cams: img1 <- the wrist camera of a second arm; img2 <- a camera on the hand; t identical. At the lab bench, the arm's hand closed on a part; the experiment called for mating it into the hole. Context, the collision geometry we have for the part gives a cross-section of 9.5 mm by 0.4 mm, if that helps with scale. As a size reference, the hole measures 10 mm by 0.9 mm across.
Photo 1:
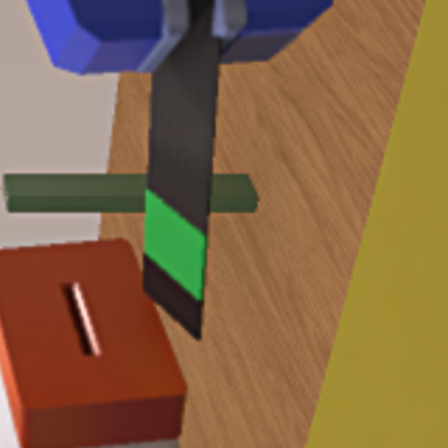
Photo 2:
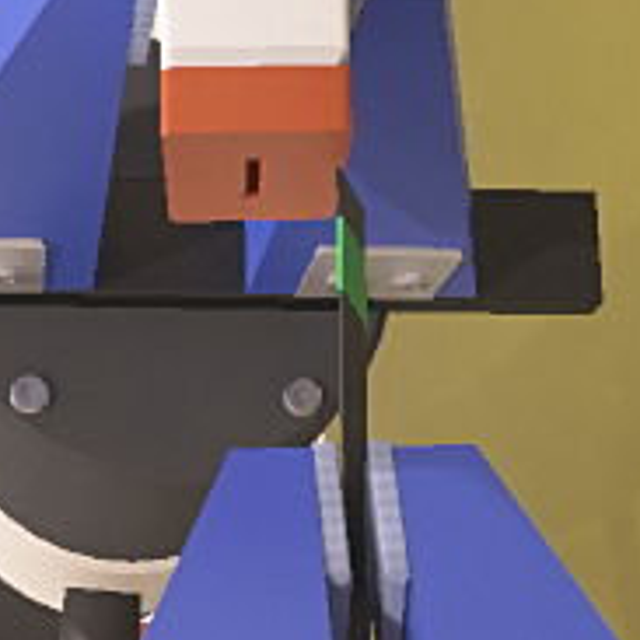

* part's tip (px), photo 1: (170, 314)
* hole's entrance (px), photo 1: (79, 317)
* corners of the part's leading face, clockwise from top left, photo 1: (142, 290), (146, 289), (201, 339), (197, 341)
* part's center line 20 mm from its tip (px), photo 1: (182, 96)
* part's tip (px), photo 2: (351, 190)
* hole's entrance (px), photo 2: (254, 179)
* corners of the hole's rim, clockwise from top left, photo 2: (249, 159), (261, 159), (258, 197), (247, 198)
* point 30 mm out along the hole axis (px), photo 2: (263, 553)
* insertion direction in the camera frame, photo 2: [-0.02, -0.99, 0.11]
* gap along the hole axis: 0.6 mm
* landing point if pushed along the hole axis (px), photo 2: (351, 183)
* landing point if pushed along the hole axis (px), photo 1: (170, 319)
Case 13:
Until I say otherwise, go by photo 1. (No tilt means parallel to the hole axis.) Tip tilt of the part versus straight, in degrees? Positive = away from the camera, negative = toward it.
-5°
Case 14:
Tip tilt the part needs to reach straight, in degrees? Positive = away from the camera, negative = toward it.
+5°
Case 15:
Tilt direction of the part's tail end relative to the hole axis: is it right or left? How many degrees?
left, 3 deg
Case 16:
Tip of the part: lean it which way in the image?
Left
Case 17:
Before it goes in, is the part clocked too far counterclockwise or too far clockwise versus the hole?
counterclockwise
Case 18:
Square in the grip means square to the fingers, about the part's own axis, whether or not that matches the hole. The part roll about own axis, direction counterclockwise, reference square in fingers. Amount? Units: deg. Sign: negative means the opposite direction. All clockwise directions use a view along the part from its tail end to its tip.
16
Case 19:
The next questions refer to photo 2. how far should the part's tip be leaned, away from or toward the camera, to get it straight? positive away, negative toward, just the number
-5°
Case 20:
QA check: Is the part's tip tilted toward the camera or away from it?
The tip is tilted 5° away from the camera.
